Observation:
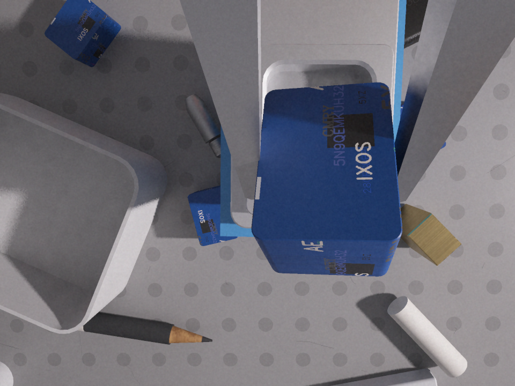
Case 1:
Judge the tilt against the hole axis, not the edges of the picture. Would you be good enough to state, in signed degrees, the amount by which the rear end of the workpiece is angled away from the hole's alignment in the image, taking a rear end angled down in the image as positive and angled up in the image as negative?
-33°

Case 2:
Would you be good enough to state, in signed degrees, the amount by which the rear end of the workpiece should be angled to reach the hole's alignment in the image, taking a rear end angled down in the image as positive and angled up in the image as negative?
+33°

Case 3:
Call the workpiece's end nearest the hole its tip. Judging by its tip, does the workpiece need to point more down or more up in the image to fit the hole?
up

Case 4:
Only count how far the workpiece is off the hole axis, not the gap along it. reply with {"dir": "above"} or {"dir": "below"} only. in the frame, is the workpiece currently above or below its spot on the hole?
{"dir": "below"}

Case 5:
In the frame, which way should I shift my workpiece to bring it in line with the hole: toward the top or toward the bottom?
top

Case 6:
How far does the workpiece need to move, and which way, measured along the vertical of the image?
20.3 mm toward the top

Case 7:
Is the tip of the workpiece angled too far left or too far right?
Too far right

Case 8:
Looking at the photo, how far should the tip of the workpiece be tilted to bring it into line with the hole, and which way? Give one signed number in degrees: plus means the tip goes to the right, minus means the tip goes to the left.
-9°
